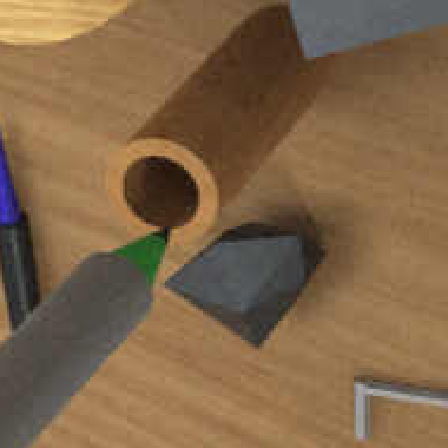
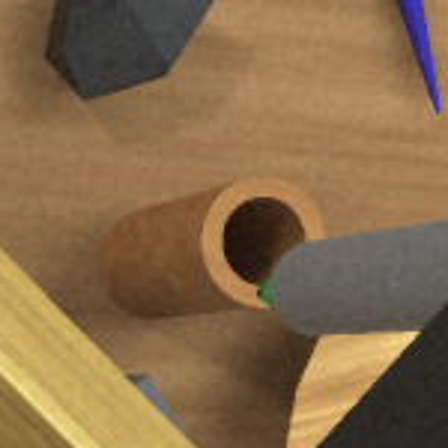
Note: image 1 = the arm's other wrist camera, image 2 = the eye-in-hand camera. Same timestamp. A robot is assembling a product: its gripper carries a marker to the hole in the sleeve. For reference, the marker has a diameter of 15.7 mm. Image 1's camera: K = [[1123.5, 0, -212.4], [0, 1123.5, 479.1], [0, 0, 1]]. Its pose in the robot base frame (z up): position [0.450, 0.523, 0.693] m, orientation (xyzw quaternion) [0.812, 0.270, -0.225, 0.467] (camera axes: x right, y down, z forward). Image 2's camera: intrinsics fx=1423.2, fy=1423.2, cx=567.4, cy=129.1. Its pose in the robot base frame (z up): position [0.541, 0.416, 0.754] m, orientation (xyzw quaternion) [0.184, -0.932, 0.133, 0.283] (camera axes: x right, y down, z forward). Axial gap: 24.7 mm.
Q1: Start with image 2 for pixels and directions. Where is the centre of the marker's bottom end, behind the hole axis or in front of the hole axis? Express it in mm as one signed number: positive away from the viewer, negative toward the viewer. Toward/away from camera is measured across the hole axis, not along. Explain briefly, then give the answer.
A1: Image 2: leading end at [260, 293], hole at [264, 241]
Image 1: leading end at [167, 230], hole at [160, 193]
Let g be the gap along the axis, d the offset away from image 2's camera, and s the offset downward in image 2
s ≈ 9.5 mm
In image 2 it looks -2.5 mm out along the axis: 0.4 g + 0.91 d - 0.04 s = -2.5
In image 1 it looks 4.3 mm out along the axis: 0.64 g + 0.41 d - 0.64 s = 4.3
Solving: g = 24.7 mm, d = -13.2 mm
So: -13.2

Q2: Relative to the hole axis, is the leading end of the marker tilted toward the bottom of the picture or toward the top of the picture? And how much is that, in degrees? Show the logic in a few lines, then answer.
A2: Leading end at [260, 293]
50 mm back along its center line: [402, 279]
If it were straight, that would be at [394, 276]
The difference has a component of 4.3 px toward the bottom of the picture
At about 6.68 px/mm, that's 4.3 / 6.68 = 0.6 mm
Its rear end leans asin(0.6 / 50) = 1° that way, so its leading end points toward the top of the picture
So: Up, 1 degree
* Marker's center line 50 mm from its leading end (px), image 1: [29, 378]
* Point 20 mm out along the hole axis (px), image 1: [115, 242]
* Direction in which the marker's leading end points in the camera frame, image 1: [0.64, -0.62, 0.46]
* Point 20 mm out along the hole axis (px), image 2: [308, 232]
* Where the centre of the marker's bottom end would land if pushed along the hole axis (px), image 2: [208, 300]
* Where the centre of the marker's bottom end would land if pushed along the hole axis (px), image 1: [223, 166]
